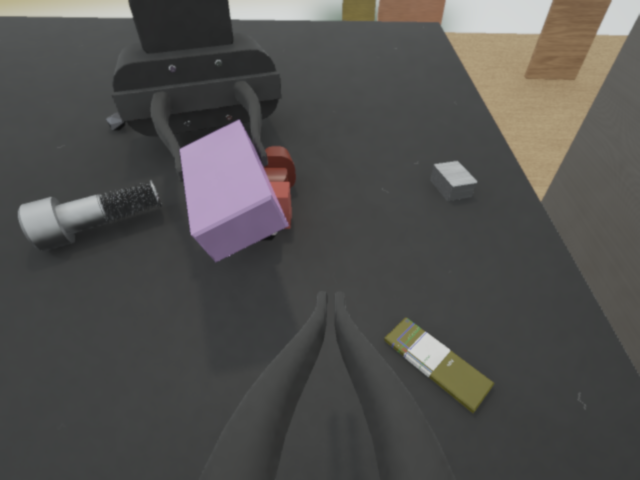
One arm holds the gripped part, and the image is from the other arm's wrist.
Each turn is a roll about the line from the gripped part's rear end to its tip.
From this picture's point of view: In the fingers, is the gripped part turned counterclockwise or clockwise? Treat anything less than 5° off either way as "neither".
Counterclockwise
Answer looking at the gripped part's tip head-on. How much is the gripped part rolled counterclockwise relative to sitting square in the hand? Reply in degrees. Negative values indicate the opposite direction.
18
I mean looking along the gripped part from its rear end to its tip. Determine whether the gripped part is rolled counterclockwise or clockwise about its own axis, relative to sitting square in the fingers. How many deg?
Clockwise, 18°
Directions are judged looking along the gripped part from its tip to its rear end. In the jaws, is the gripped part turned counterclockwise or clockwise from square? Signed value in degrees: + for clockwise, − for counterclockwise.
-18
